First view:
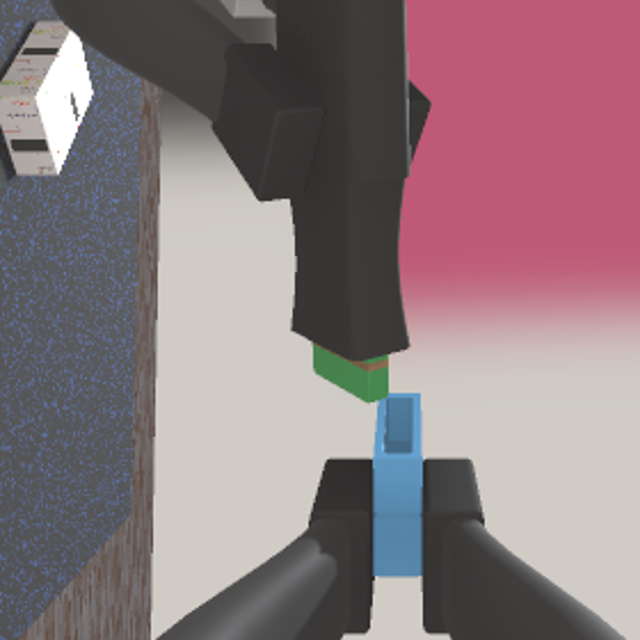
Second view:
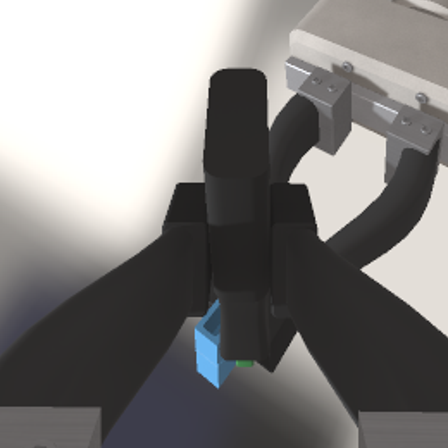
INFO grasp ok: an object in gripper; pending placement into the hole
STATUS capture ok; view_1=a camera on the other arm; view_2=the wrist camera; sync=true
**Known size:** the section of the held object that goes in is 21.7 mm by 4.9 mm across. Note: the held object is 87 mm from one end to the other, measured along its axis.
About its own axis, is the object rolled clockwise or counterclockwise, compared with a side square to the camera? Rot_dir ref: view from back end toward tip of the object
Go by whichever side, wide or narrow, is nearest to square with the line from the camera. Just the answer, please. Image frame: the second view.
clockwise

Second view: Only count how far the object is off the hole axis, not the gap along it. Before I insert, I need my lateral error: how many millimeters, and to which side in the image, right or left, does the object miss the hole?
4.2 mm, right

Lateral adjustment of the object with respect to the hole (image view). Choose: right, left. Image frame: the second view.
Left

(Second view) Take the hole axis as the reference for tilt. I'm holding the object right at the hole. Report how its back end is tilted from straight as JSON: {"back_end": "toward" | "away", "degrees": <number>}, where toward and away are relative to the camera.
{"back_end": "toward", "degrees": 4}

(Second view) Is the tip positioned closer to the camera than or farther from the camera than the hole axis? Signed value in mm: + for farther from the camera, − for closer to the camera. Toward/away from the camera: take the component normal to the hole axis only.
-10.7

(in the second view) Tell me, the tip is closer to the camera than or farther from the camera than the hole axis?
closer

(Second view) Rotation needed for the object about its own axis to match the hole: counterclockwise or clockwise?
clockwise

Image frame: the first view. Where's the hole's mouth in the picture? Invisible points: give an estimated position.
[398, 423]

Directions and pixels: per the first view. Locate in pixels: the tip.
[349, 384]

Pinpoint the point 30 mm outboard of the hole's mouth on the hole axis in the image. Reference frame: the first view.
[398, 273]

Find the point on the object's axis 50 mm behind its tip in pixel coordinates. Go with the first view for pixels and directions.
[341, 134]

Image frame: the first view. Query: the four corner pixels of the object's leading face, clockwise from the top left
[314, 372], [333, 367], [388, 397], [368, 403]

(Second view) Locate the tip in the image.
[245, 327]

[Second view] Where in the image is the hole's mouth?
[231, 303]

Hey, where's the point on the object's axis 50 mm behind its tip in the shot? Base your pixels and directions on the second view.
[241, 222]

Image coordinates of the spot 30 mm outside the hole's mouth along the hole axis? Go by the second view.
[230, 239]

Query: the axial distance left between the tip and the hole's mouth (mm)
5.2 mm

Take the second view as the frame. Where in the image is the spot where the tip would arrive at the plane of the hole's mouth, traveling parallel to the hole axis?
[245, 337]

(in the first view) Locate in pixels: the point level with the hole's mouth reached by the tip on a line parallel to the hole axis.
[350, 409]
